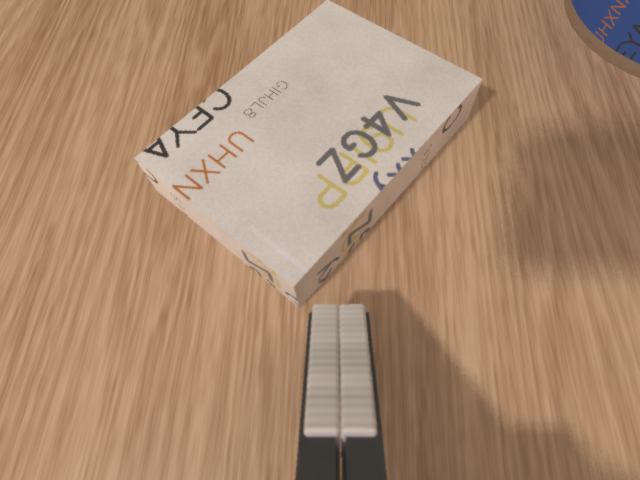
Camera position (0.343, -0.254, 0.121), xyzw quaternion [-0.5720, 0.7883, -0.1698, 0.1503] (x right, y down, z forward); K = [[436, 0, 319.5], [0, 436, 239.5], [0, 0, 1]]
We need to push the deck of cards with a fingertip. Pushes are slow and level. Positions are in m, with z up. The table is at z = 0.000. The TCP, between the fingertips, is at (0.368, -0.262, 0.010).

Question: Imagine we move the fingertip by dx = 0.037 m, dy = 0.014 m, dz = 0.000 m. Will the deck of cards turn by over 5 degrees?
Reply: Yes.

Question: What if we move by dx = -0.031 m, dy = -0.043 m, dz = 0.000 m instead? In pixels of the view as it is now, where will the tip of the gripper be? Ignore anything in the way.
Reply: (554, 404)
